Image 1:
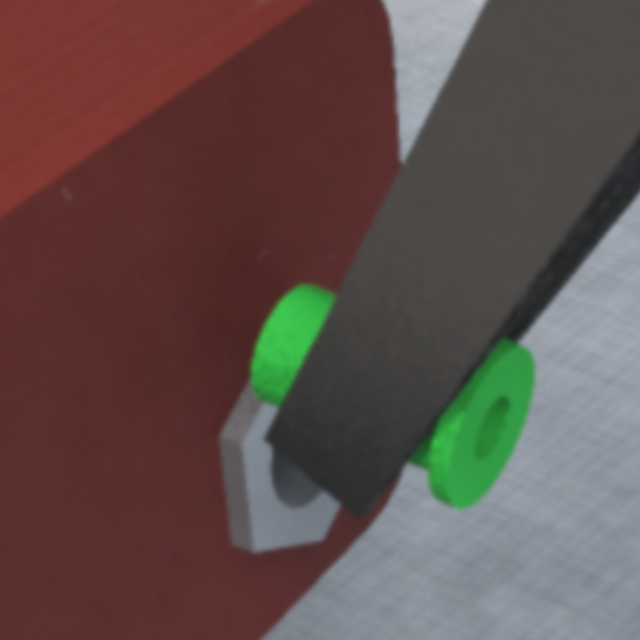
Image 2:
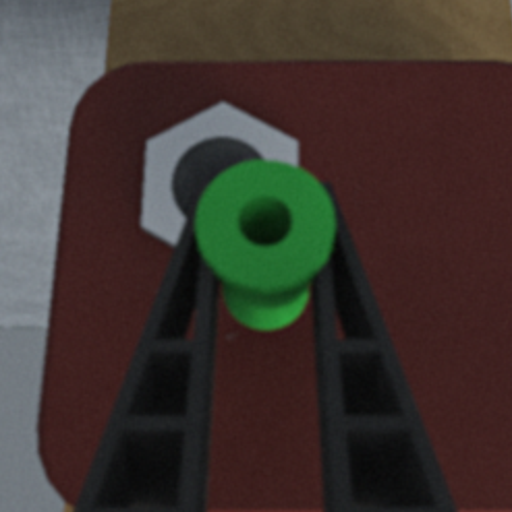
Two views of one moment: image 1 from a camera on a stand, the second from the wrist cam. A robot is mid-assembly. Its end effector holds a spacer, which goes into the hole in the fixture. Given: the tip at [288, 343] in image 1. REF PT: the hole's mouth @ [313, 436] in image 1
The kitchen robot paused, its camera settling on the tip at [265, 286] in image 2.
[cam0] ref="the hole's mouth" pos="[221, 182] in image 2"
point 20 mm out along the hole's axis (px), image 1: [485, 489]
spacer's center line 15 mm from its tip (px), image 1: [424, 399]
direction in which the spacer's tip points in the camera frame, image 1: [-0.90, -0.35, 0.28]
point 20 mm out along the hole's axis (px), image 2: [213, 132]
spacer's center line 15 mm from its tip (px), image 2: [265, 244]
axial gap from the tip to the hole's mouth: 2.9 mm
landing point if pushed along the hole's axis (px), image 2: [265, 290]
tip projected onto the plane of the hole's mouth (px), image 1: [262, 336]
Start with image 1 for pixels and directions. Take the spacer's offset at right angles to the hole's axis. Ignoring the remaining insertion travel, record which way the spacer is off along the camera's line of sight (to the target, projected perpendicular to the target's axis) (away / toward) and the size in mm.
Toward, 15.5 mm
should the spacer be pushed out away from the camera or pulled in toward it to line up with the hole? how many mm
pushed out away from the camera, 15.5 mm
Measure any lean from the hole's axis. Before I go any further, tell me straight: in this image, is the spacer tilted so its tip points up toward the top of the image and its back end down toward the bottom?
Yes
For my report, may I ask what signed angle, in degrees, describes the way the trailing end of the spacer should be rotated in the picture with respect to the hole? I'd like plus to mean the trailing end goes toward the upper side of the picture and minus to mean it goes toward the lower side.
+5.7°
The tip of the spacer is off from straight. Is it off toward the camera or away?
toward
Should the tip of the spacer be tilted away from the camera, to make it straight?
Yes
